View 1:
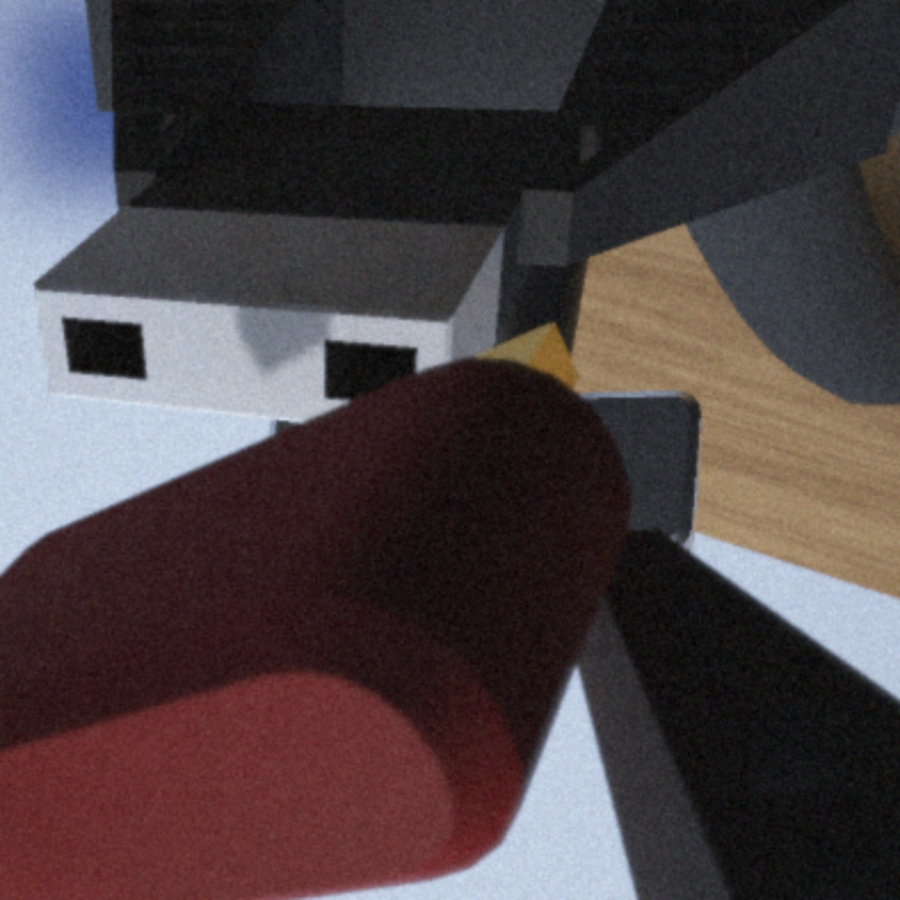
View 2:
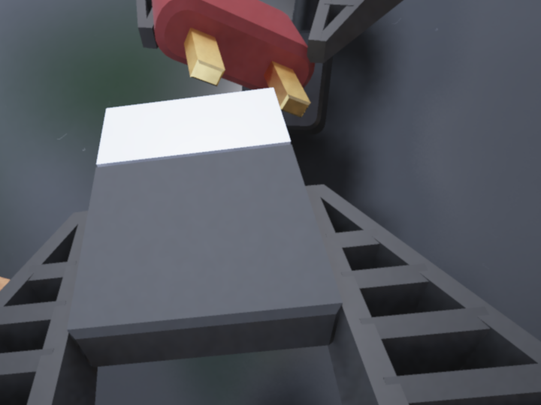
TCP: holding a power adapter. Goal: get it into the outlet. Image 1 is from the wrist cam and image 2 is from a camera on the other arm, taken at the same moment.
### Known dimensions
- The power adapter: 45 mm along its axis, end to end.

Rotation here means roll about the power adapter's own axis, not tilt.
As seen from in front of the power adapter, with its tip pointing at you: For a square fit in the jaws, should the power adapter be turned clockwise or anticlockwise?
Anticlockwise
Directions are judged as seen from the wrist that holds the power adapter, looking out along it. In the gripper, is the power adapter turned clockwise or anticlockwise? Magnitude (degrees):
Anticlockwise, 28°
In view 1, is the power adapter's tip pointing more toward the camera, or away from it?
Away
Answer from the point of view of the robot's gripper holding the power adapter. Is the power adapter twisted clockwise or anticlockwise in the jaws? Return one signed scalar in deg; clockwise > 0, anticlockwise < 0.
-28
